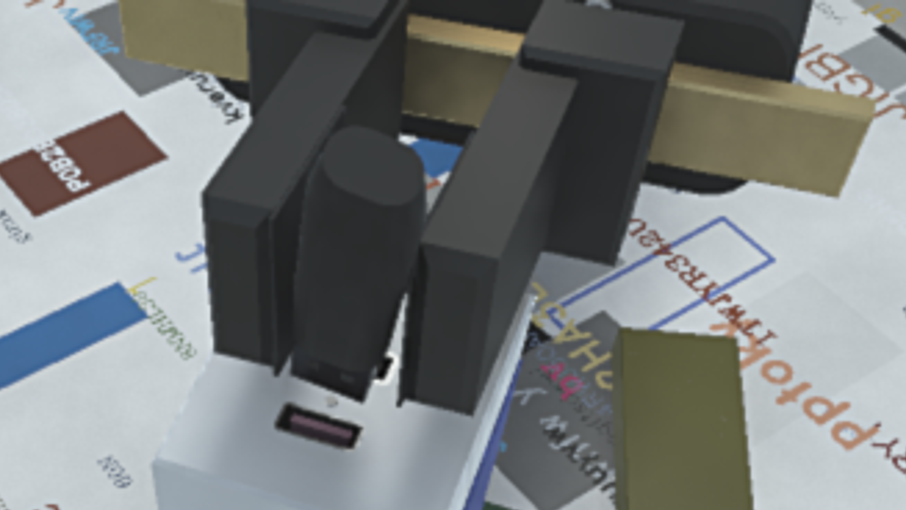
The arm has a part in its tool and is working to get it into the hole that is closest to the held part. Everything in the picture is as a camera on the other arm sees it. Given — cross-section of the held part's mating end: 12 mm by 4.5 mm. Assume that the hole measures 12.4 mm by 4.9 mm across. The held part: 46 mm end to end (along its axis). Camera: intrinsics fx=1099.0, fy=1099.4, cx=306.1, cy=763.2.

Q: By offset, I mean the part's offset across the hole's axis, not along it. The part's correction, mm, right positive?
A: -1.4 mm
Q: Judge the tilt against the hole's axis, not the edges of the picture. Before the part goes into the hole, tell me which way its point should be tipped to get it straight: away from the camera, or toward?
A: Toward
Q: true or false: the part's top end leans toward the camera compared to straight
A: true
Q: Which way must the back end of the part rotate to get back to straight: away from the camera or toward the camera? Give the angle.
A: Away from the camera, 15.7°
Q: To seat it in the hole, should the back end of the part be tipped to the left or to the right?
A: left
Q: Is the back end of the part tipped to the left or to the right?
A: right
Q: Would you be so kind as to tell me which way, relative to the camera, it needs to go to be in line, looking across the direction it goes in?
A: Toward the camera
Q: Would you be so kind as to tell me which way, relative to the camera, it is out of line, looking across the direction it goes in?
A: Away from the camera
